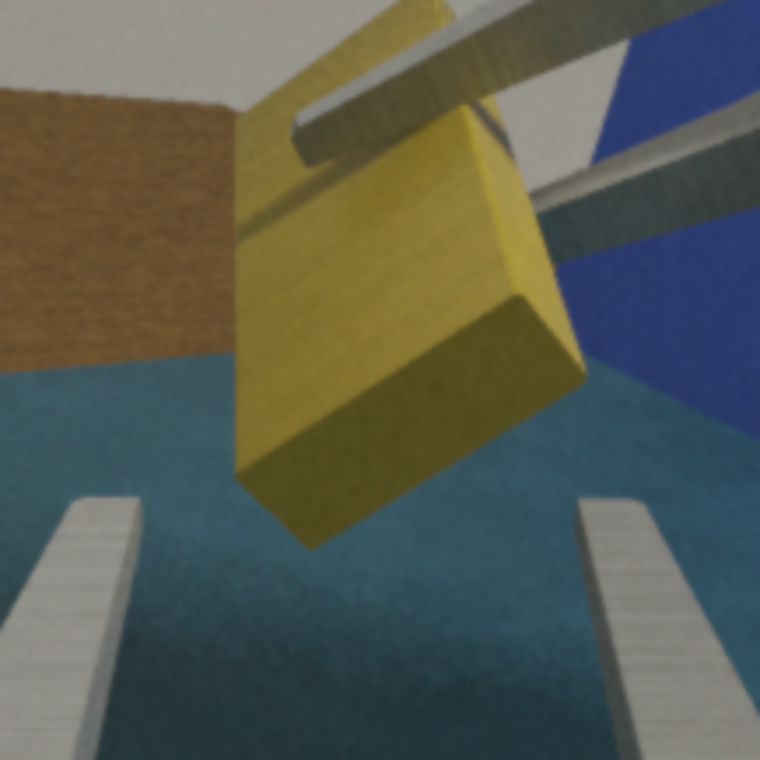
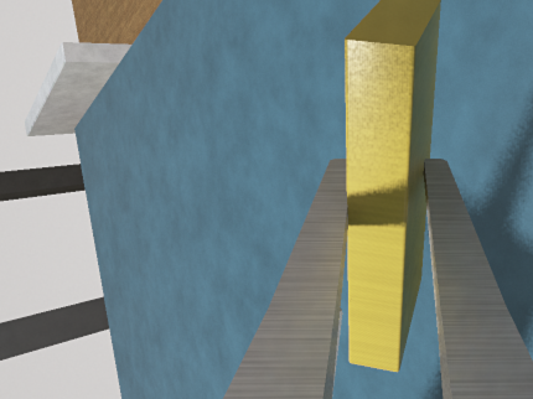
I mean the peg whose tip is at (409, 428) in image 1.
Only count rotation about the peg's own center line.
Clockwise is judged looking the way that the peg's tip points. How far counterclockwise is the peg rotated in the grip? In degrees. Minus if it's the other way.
-12
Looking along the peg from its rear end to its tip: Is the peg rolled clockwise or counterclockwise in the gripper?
Clockwise
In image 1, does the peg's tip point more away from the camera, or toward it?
Toward
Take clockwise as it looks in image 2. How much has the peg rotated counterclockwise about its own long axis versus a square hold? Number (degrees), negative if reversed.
-12
